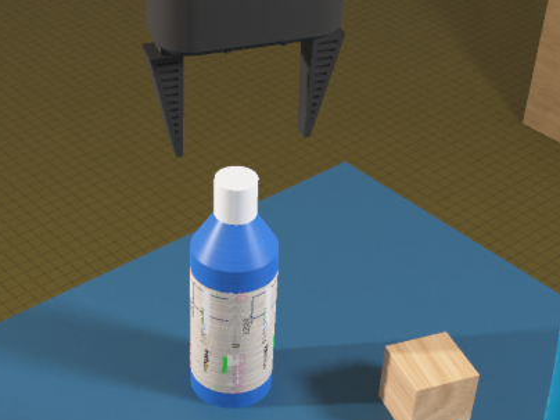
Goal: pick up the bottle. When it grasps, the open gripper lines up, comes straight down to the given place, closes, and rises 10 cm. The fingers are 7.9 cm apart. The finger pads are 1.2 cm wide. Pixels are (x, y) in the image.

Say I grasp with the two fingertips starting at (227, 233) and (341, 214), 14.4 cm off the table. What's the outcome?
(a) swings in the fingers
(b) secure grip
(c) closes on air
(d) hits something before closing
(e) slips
d
